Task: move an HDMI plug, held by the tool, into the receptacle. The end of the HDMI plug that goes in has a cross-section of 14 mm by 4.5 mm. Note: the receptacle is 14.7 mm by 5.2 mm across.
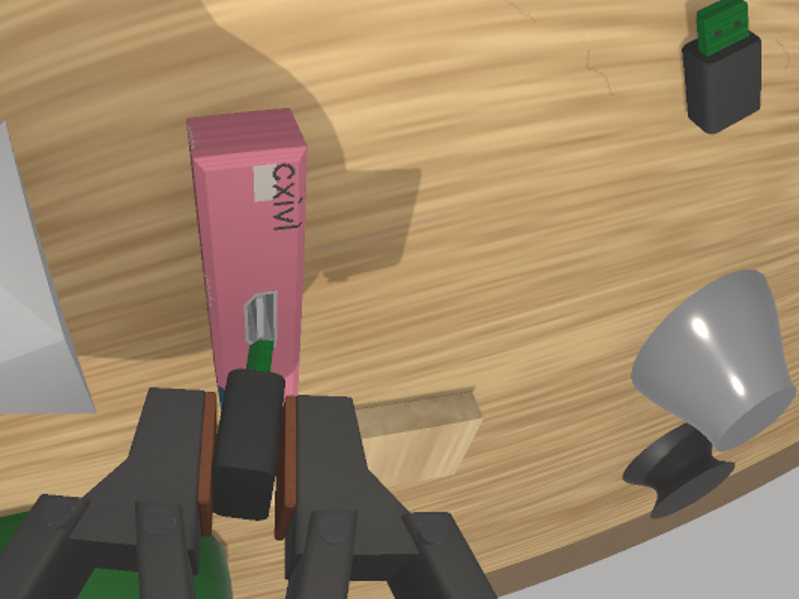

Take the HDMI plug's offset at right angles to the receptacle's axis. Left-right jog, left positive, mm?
-2 mm
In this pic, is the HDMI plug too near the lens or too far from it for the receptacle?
Too far
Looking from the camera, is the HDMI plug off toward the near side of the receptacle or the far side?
Far side
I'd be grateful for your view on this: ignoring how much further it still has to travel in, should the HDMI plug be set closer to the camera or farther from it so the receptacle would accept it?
closer
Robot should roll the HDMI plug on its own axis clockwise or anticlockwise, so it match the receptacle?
anticlockwise
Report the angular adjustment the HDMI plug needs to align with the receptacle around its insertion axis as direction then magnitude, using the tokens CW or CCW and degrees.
CCW 4
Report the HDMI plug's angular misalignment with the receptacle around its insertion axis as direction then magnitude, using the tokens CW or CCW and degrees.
CW 4
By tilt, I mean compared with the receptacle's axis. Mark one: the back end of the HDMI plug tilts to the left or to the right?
left
